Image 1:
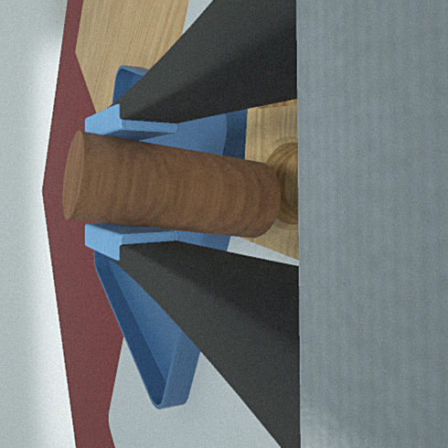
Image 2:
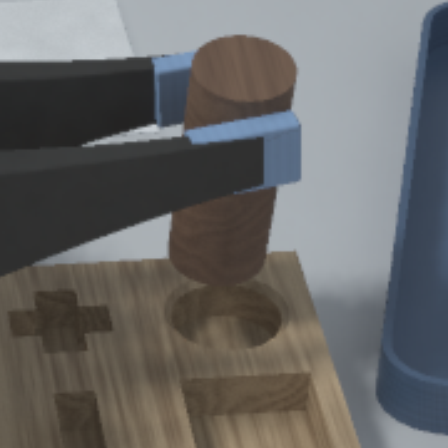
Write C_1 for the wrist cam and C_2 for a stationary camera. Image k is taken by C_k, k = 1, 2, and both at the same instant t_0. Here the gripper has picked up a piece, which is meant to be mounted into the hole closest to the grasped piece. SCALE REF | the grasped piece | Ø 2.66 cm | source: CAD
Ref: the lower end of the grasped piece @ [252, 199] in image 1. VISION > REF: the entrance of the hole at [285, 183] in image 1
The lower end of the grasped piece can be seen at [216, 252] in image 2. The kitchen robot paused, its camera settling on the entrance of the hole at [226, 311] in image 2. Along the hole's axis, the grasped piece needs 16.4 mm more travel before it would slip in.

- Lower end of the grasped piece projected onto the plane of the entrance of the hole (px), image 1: [290, 198]
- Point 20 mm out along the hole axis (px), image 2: [231, 252]
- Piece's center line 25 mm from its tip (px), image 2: [226, 183]
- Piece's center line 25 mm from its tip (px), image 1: [188, 190]

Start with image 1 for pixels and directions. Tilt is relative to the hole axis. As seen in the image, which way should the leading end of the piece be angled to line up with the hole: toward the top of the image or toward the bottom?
top

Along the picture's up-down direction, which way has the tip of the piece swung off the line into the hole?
Downward

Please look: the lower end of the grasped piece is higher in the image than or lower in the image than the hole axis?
Lower
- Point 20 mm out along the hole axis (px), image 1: [239, 183]

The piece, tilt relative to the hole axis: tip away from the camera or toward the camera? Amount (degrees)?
0°

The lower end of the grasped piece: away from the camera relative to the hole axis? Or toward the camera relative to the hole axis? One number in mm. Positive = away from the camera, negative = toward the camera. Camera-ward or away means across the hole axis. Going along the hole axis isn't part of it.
-2.3

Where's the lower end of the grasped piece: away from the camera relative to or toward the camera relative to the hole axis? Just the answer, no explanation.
Toward
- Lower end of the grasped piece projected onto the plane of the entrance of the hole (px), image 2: [212, 300]

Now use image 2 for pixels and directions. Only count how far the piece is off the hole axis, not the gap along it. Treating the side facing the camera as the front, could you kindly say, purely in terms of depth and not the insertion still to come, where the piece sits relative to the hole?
Behind it

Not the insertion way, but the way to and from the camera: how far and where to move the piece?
4.6 mm closer to the camera
